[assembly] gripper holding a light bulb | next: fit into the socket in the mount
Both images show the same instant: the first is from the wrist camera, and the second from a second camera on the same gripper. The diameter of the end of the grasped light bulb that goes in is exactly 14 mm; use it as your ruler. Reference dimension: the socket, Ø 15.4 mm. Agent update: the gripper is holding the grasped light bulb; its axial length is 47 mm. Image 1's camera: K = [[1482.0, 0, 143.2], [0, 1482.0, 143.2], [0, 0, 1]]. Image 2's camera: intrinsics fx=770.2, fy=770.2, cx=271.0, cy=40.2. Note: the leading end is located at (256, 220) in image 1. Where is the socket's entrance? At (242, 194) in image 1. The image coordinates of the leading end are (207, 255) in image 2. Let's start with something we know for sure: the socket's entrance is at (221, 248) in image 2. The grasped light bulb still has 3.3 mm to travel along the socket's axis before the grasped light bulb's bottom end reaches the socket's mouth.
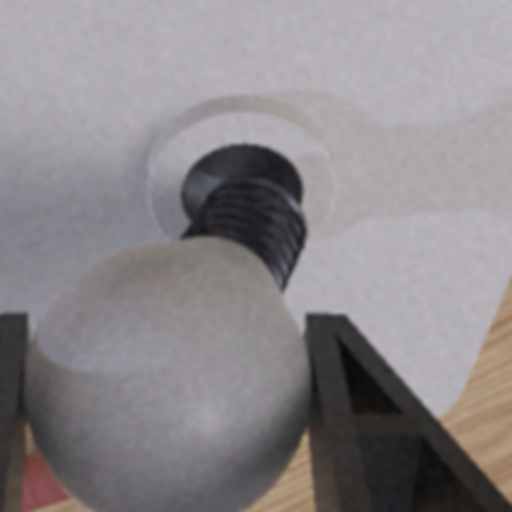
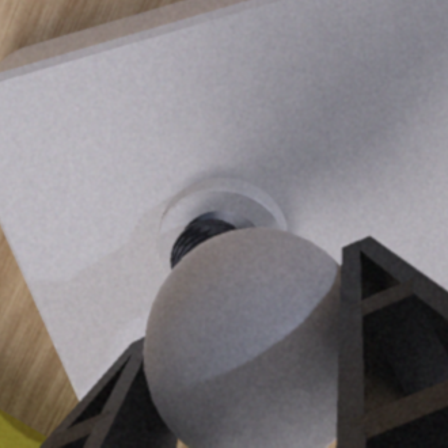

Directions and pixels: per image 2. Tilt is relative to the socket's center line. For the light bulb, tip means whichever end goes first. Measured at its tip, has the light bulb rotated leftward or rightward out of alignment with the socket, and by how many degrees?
Leftward, 16.4°
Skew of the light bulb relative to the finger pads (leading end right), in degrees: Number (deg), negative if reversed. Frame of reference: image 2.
-20.9
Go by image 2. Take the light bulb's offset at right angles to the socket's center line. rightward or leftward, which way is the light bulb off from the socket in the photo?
leftward
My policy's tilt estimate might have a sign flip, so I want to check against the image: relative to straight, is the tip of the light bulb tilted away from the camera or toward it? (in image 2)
The tip is tilted away from the camera.
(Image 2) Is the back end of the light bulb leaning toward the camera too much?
Yes
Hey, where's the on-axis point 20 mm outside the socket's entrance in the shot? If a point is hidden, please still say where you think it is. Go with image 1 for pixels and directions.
(252, 296)
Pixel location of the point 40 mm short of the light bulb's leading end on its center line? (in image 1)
(140, 436)
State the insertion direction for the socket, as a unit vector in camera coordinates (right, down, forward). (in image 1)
[0.00, -0.55, 0.84]
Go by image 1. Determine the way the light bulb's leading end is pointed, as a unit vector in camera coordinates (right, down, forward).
[0.36, -0.51, 0.78]
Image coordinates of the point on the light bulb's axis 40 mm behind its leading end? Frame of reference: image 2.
(275, 374)
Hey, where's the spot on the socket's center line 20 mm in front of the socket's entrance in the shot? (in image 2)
(210, 319)
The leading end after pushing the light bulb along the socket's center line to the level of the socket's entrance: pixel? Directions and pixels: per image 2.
(209, 245)
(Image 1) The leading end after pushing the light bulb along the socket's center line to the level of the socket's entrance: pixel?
(254, 204)
